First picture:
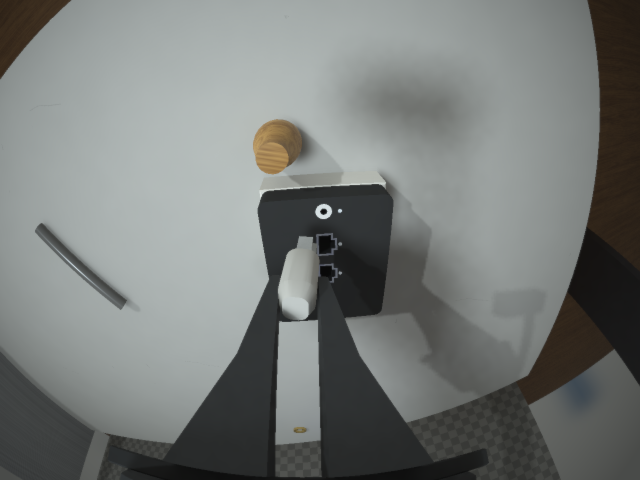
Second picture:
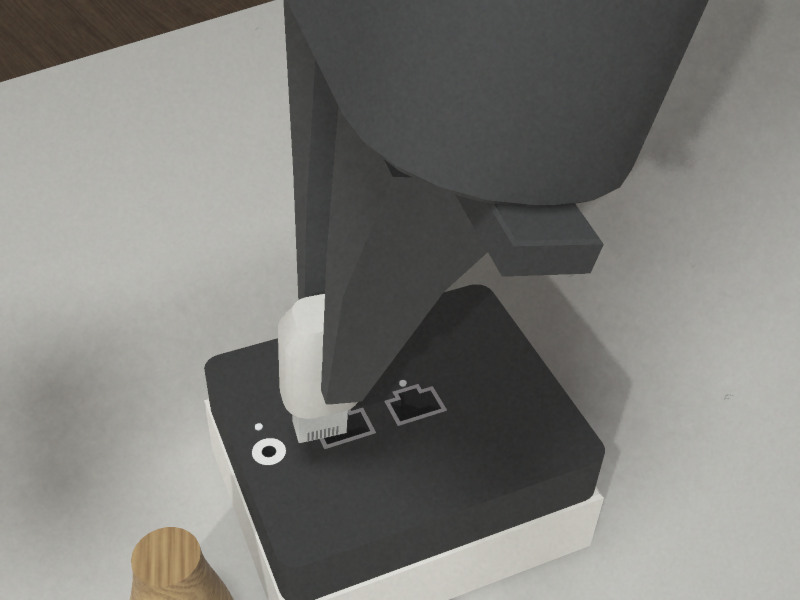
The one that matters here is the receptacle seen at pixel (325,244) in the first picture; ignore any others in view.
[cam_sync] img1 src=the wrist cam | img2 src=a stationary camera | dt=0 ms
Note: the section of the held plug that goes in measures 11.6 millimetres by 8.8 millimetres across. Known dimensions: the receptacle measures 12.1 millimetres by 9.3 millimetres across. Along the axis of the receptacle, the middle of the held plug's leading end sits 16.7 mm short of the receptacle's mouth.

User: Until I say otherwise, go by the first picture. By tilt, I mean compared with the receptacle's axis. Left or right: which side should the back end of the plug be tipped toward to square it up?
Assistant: Right
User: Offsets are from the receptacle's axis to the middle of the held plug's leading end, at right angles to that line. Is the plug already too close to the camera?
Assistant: Yes
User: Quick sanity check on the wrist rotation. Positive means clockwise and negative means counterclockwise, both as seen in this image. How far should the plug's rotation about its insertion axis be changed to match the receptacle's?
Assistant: -5.6°
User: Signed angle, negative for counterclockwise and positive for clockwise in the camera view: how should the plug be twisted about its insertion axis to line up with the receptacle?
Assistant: -5.6°
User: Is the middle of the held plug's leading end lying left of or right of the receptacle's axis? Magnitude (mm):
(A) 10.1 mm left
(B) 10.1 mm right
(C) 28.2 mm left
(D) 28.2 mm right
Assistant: A
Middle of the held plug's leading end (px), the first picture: (305, 246)
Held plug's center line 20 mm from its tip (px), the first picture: (301, 271)
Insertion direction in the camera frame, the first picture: [-0.05, -0.51, 0.86]
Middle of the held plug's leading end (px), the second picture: (319, 427)
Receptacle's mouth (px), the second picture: (344, 428)
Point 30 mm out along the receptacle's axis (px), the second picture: (342, 348)
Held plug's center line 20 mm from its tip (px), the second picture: (320, 377)
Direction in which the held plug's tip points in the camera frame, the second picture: [-0.07, 0.65, 0.76]
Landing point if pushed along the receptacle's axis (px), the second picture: (321, 470)
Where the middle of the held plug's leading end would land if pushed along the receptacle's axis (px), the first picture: (305, 230)
